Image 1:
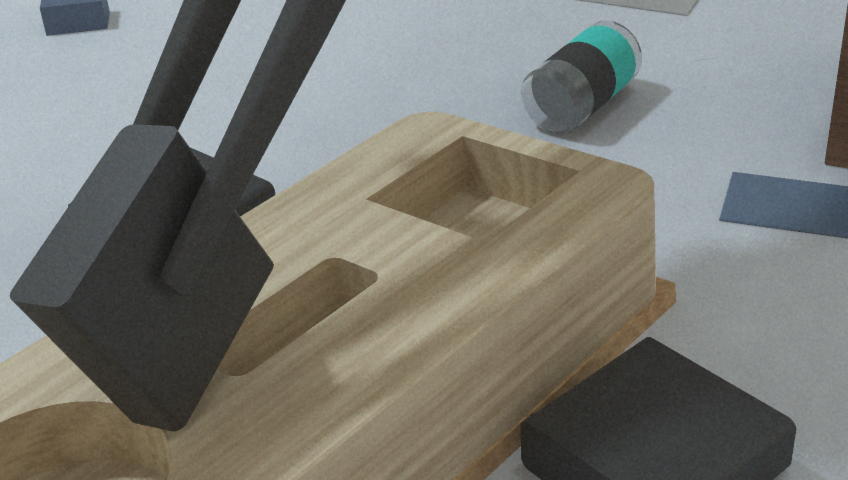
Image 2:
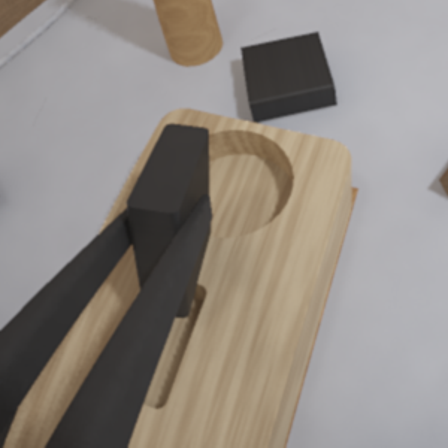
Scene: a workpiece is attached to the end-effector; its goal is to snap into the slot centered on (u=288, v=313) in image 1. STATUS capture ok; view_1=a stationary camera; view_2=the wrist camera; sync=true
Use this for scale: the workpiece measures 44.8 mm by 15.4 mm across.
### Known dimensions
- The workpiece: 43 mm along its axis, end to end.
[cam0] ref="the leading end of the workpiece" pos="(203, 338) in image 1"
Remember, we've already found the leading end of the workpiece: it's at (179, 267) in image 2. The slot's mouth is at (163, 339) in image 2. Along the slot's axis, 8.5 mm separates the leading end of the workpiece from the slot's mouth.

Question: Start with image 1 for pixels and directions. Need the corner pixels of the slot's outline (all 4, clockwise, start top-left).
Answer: (185, 353), (332, 254), (384, 275), (238, 380)

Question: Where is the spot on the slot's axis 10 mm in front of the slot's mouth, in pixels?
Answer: (281, 277)

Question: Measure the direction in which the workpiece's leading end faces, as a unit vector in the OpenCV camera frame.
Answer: [0.36, 0.62, 0.69]

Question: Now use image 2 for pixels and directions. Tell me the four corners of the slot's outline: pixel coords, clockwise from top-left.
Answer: (165, 273), (209, 287), (163, 412), (116, 393)

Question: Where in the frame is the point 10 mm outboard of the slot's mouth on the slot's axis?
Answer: (154, 330)

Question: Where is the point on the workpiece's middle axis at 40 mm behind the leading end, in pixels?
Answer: (171, 171)

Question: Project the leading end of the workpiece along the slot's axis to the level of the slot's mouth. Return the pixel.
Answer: (185, 277)

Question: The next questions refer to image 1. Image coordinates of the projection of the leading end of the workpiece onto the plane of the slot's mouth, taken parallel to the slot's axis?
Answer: (211, 370)

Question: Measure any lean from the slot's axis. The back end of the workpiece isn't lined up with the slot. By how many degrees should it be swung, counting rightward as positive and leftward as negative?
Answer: +18°

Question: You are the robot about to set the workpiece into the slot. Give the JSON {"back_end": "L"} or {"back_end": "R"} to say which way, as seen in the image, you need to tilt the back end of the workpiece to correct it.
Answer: {"back_end": "R"}

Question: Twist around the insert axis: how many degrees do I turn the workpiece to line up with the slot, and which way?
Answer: 13°, clockwise

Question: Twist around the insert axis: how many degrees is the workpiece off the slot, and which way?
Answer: 13°, counterclockwise

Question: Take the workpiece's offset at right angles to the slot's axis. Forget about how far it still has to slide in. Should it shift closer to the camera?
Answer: No

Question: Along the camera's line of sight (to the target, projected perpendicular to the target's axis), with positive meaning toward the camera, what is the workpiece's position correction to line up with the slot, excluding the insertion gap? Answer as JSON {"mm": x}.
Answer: {"mm": -15}

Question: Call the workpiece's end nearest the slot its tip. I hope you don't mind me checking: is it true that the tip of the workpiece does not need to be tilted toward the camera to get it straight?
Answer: No

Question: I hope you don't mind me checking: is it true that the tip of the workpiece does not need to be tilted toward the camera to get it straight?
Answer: No

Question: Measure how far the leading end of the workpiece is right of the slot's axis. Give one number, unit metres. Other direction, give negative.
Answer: -0.019

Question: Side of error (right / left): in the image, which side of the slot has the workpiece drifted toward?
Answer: Left
